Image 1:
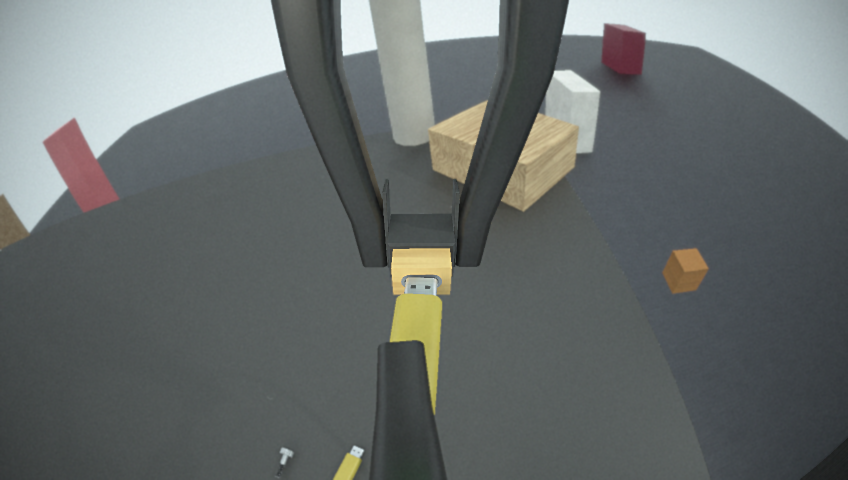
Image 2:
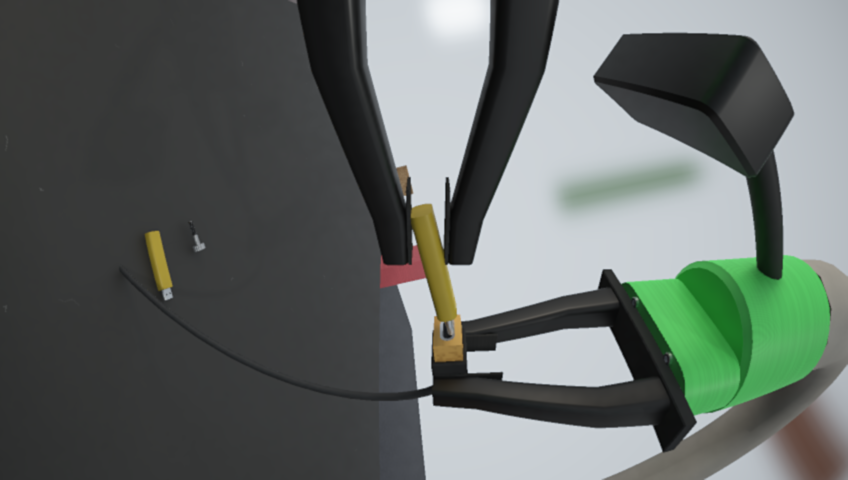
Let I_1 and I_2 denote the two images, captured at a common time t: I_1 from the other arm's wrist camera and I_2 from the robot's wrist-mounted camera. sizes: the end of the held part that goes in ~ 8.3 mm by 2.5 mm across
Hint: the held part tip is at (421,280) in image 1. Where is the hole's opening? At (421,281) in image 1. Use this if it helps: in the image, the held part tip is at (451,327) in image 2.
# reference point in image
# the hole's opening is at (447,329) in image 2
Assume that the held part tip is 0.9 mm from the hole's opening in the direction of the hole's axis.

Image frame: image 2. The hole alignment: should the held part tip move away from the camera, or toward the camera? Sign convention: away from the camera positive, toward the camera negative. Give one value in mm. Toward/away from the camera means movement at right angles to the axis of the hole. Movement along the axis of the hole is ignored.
0.1
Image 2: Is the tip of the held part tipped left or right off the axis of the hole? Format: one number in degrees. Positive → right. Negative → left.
7
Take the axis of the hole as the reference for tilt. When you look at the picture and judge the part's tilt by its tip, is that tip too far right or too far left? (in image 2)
The tip is too far right.
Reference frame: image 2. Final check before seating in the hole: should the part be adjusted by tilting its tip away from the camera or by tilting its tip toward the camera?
It should be adjusted by tilting its tip 6° away from the camera.
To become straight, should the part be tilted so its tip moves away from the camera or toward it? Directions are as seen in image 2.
It should be tilted so its tip moves away from the camera.
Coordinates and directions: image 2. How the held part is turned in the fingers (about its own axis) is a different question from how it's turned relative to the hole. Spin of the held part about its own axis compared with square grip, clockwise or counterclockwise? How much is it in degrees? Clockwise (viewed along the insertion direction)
clockwise, 1°
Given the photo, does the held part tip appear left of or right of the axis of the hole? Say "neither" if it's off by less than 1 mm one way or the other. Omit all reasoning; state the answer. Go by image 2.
right
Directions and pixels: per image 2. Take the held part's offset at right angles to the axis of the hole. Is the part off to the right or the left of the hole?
It's off to the right.
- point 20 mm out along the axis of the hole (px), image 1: (422,342)
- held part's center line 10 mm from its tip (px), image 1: (418,311)
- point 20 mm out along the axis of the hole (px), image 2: (442,284)
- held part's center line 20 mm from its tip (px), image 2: (439,280)
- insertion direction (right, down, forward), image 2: [0.11, 0.86, 0.50]
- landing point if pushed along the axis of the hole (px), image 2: (451,329)
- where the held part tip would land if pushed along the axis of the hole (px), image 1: (421,277)
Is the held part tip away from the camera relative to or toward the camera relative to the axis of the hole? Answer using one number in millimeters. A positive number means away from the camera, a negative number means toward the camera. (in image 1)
-1.4
